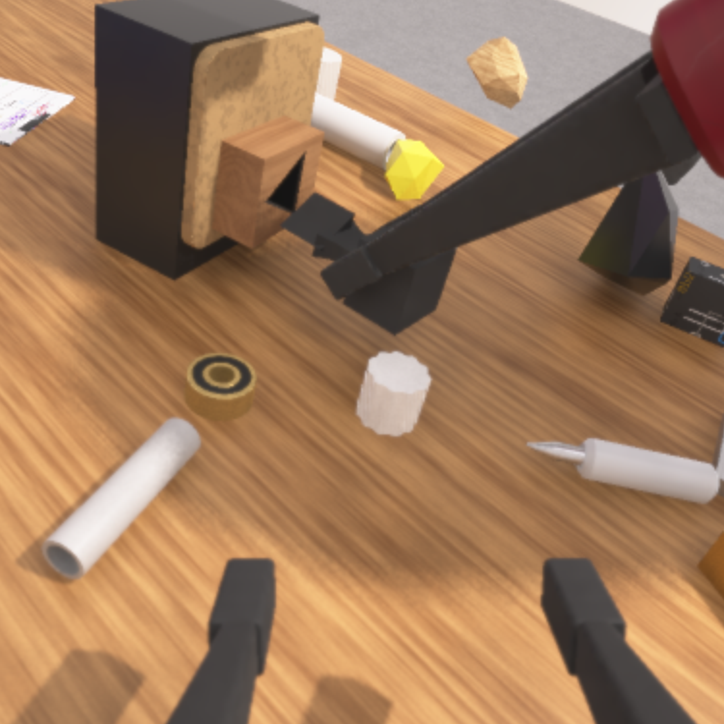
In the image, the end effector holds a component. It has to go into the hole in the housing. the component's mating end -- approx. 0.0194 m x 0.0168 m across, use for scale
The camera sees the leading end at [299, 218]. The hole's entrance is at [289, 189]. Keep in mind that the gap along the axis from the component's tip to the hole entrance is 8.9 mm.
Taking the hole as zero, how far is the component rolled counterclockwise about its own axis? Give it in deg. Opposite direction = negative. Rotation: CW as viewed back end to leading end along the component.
-2
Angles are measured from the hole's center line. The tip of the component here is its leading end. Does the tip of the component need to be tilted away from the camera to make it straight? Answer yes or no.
no
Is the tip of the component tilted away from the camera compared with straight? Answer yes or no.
yes
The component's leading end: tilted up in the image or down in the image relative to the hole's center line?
Up
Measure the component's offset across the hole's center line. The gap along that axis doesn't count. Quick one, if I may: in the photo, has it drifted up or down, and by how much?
Down, 8.0 mm
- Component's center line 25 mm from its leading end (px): [352, 249]
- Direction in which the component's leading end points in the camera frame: [-0.78, -0.49, 0.39]
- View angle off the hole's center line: 64°
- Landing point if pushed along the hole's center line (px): [279, 209]
